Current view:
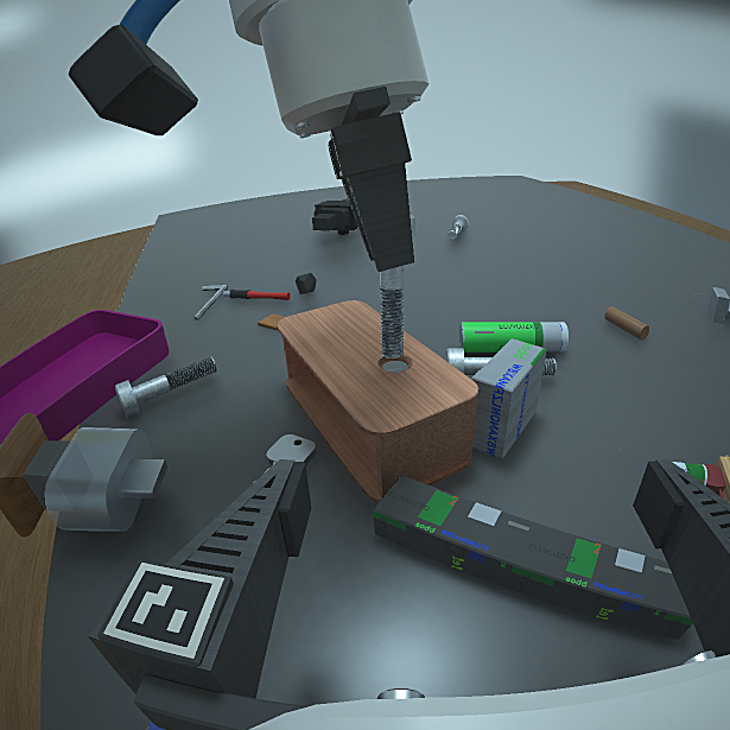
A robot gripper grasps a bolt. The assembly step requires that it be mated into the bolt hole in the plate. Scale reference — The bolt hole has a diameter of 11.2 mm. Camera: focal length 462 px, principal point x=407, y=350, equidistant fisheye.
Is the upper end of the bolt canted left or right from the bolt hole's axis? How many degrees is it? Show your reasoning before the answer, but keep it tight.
Tip at x=392, y=354
30 mm back along its center line: x=391, y=286
If it were straight, that would be at x=390, y=289
The difference has a component of 1.4 px right
At about 2.47 px/mm, that's 1.4 / 2.47 = 0.6 mm
Its upper end leans asin(0.6 / 30) = 1° that way, so its tip points left
Answer: 1° right

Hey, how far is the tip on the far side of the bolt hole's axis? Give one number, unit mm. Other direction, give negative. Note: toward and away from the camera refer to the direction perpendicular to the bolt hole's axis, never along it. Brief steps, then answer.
Tip at x=392, y=354, bolt hole at x=395, y=363
Gap along the axis ≈ 1.6 mm
Pushed straight in, it lands at x=392, y=357
Its miss has a component of 5.3 px away from the camera
Scale that way ≈ 1.2 px/mm
Offset = 5.3 / 1.2 = 4.4 mm
Answer: 4.4

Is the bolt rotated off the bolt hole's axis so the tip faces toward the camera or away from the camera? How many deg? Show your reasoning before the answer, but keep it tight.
If it were straight, the bolt would be seen about 60° from end-on
It's seen about 69° from end-on
Its upper end leans 69 - 60 = 9° away from the camera, so its tip points toward the camera
Answer: 9° toward

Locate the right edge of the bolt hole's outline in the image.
x=408, y=362

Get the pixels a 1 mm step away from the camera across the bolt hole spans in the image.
1.2

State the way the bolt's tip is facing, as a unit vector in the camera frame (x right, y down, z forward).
[0.00, 0.93, 0.36]
